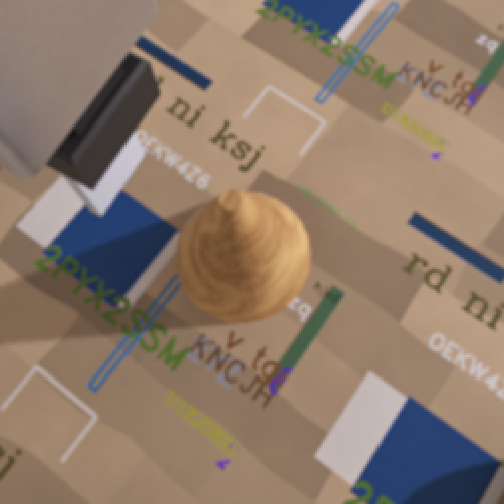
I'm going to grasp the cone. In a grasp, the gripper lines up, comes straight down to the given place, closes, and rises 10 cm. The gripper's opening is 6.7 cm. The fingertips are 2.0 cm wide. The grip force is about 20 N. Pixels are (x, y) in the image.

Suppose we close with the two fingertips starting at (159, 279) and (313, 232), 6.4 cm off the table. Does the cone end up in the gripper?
No.
